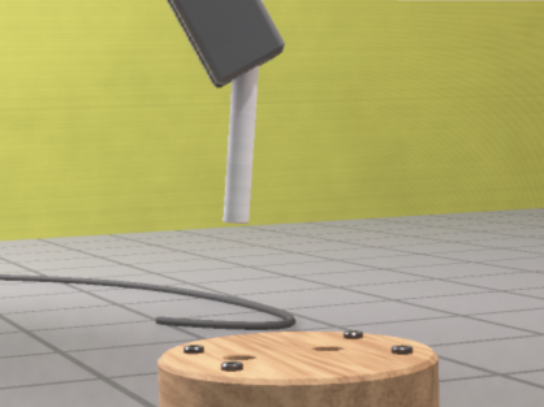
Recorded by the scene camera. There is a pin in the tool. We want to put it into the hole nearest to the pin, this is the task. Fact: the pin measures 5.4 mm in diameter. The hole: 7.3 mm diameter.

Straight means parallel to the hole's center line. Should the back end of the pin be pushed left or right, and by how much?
Left, 5°
